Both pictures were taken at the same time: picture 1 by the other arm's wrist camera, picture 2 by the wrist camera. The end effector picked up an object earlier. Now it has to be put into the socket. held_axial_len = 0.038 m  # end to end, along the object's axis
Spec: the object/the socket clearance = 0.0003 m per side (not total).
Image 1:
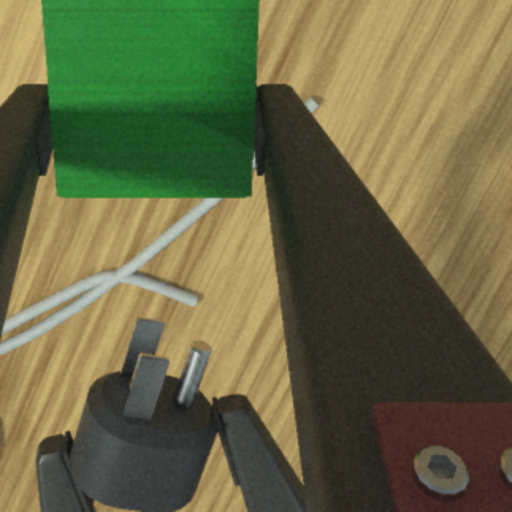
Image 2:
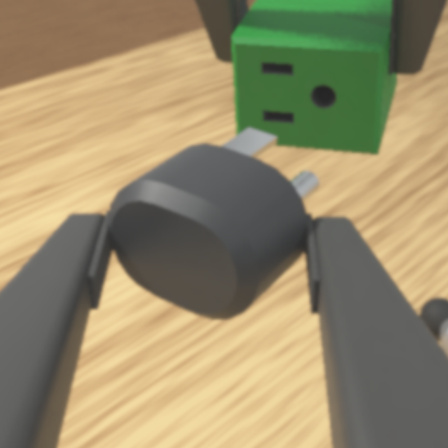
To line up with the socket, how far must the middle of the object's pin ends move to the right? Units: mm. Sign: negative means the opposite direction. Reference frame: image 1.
-5.1

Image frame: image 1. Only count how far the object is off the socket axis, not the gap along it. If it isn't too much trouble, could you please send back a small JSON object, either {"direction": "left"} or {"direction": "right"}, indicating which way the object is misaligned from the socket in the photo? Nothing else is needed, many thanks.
{"direction": "right"}

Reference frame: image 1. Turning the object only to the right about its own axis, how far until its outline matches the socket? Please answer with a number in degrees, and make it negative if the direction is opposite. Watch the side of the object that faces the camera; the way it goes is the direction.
-6

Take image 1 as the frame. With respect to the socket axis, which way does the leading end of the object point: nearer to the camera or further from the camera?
Further

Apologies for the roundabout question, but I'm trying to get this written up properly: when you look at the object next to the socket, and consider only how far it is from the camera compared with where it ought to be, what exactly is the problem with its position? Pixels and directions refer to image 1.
It's too close to the camera

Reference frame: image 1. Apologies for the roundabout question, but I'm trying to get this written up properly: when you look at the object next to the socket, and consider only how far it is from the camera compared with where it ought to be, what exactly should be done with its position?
Move it farther from the camera

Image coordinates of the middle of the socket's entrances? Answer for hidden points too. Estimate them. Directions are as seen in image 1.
[149, 165]

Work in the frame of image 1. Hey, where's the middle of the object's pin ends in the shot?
[176, 341]

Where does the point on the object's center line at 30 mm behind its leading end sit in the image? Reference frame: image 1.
[140, 449]

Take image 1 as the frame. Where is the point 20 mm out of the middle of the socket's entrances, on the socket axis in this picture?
[150, 249]

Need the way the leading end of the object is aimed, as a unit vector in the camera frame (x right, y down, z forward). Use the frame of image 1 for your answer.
[0.27, -0.91, -0.30]

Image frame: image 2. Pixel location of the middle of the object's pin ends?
[282, 171]

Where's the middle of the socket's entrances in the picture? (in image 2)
[298, 94]

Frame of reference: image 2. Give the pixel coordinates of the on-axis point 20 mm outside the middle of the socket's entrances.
[280, 134]

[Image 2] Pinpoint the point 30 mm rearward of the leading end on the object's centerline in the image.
[198, 236]

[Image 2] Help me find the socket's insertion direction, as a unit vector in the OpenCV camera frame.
[0.28, -0.57, 0.78]

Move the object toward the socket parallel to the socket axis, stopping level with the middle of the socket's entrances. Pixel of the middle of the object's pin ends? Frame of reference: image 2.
[320, 81]

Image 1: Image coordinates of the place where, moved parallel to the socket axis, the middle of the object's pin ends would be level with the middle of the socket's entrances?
[175, 175]
